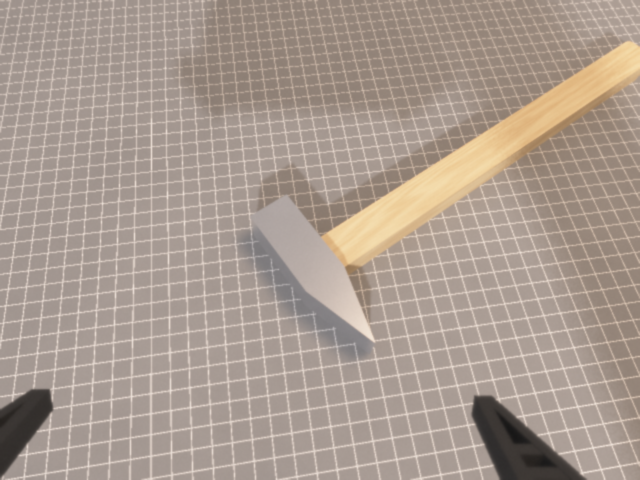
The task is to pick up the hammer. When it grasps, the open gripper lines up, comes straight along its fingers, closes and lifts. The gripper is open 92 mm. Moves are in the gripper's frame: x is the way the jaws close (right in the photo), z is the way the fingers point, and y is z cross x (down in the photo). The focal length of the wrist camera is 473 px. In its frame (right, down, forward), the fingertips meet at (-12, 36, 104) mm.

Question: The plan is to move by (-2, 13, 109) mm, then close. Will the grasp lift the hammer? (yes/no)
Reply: no

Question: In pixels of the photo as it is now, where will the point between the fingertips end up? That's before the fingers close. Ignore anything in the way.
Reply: (285, 268)
